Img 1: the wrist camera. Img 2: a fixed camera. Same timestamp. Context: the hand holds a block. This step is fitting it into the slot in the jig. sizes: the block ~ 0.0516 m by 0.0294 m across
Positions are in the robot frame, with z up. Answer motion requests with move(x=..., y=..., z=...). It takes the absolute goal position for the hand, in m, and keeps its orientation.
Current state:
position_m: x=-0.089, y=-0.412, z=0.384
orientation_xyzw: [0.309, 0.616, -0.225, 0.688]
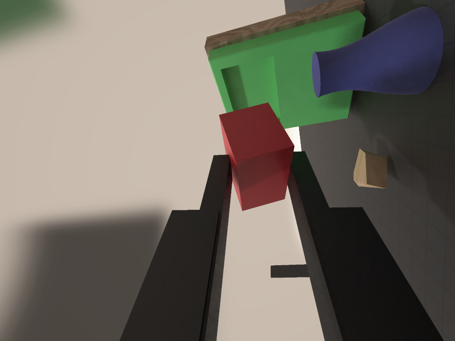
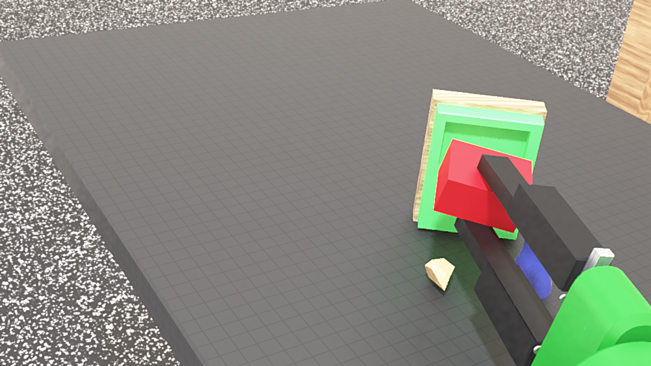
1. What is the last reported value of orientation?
[0.309, 0.616, -0.225, 0.688]
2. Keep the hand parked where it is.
move(x=-0.089, y=-0.412, z=0.384)
